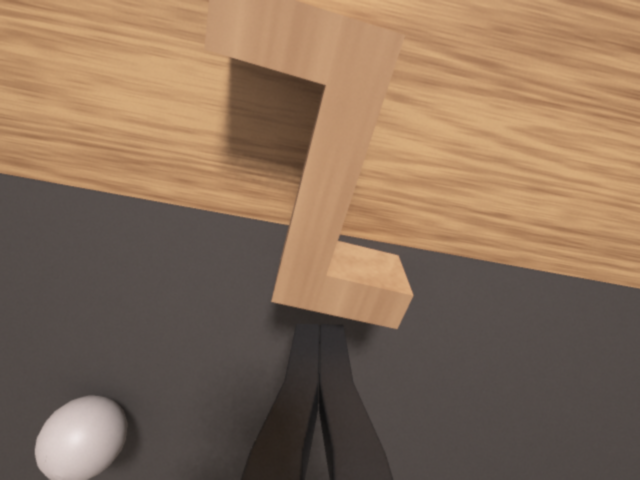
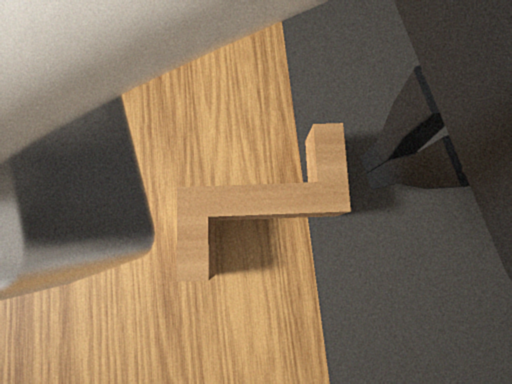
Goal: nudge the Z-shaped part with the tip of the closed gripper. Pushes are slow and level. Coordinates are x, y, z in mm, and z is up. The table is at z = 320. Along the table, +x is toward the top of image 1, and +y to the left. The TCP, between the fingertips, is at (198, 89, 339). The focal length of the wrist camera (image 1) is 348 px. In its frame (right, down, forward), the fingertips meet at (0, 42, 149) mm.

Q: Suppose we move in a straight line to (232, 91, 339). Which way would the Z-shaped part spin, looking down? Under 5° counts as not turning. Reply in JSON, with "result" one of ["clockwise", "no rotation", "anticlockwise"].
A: {"result": "no rotation"}

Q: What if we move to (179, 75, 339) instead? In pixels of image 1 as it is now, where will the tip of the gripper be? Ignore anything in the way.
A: (350, 370)

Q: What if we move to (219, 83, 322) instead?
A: (334, 276)

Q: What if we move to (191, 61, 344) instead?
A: (386, 360)
